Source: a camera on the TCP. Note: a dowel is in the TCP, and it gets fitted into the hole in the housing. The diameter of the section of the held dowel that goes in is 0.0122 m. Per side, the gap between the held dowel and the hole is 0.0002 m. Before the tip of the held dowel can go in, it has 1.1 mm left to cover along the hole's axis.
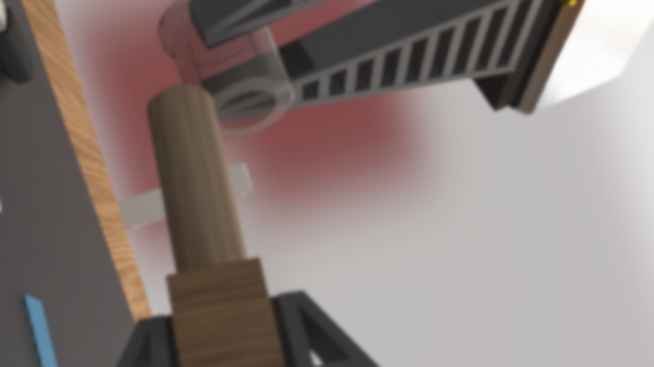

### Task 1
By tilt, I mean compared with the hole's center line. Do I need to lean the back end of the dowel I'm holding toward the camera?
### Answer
No.
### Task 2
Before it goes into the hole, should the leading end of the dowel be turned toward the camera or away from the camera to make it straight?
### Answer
toward
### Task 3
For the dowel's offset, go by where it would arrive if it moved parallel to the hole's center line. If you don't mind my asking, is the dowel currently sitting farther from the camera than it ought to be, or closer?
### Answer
closer
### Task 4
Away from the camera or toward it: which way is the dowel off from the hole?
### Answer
toward
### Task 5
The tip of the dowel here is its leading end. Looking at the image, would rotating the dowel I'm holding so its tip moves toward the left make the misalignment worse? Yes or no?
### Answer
No
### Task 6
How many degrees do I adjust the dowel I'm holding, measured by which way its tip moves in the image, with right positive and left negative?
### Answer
-6.0°
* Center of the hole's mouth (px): [246, 110]
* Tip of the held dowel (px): [178, 101]
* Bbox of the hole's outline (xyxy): [215, 90, 276, 129]
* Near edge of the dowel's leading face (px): [172, 85]
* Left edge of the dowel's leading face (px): [154, 107]
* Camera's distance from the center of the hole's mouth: 17.8 cm
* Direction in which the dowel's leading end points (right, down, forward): [-0.20, -0.88, 0.43]
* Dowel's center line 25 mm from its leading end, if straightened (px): [219, 217]
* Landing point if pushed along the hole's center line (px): [176, 96]
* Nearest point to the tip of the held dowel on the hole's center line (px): [248, 115]
